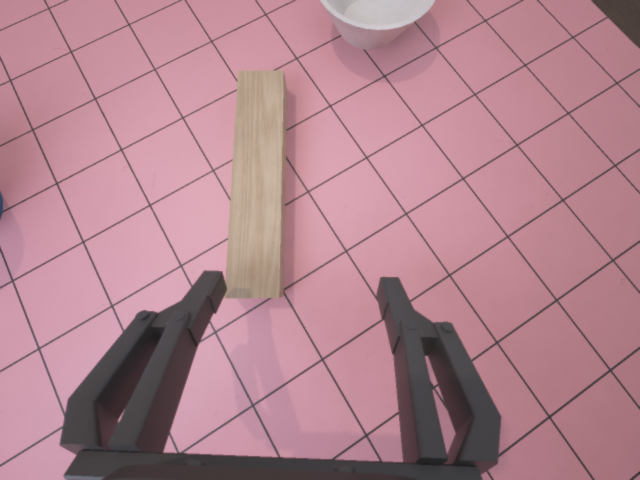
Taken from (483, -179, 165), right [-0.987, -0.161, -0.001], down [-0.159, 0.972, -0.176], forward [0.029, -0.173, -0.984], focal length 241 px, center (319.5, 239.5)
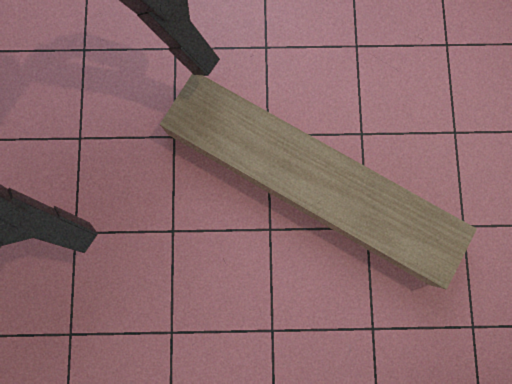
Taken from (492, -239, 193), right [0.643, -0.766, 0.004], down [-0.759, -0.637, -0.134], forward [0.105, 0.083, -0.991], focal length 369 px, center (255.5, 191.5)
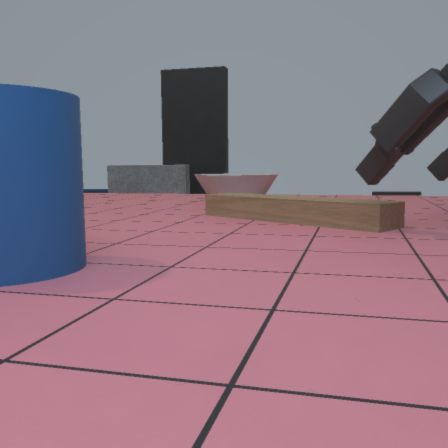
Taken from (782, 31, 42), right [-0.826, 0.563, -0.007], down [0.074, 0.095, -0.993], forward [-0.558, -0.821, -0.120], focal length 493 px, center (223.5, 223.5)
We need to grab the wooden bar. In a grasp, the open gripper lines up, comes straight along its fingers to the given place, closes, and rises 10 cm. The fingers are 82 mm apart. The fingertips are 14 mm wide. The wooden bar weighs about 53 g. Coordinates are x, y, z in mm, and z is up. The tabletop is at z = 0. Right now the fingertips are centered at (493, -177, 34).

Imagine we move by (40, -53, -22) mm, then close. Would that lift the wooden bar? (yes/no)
yes

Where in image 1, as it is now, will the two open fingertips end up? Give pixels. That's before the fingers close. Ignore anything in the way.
(198, 191) and (320, 196)

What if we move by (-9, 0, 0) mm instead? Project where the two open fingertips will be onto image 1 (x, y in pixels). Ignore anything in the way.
(242, 283) and (395, 288)

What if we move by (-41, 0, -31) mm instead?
(304, 291) and (429, 295)

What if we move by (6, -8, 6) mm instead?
(211, 263) and (370, 269)
